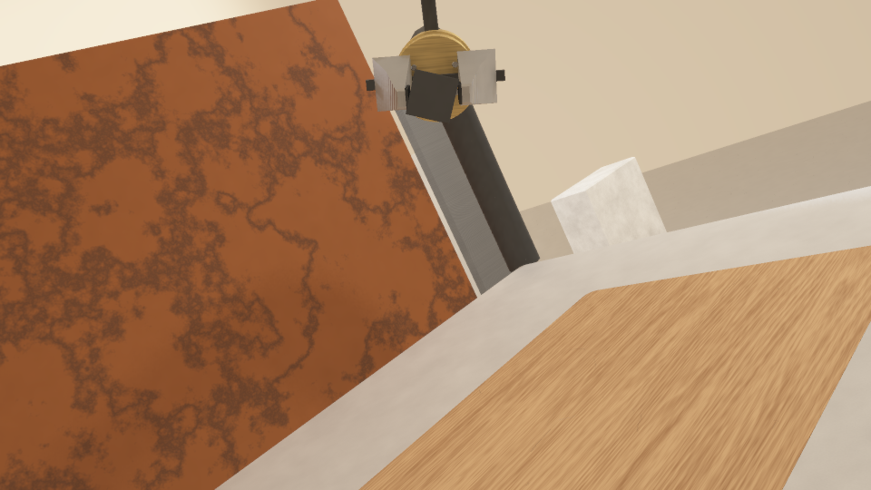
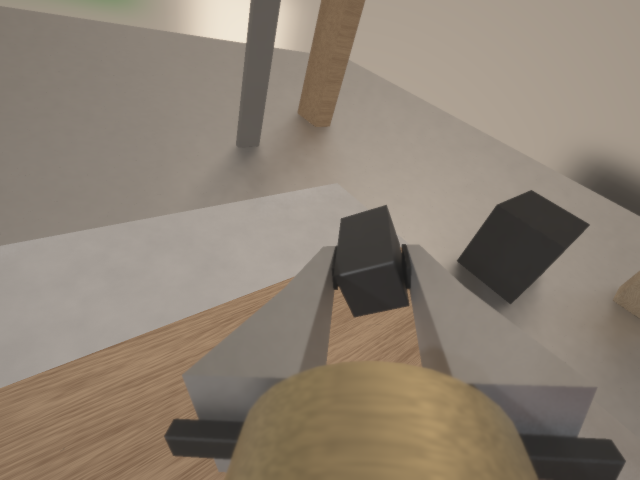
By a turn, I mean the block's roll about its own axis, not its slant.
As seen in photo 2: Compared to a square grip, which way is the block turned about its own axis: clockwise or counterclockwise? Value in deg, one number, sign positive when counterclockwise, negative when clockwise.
17

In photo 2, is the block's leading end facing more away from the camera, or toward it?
Away

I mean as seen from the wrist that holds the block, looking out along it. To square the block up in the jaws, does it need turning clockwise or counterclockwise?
Clockwise

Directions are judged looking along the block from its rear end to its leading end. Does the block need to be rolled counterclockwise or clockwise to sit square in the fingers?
Clockwise
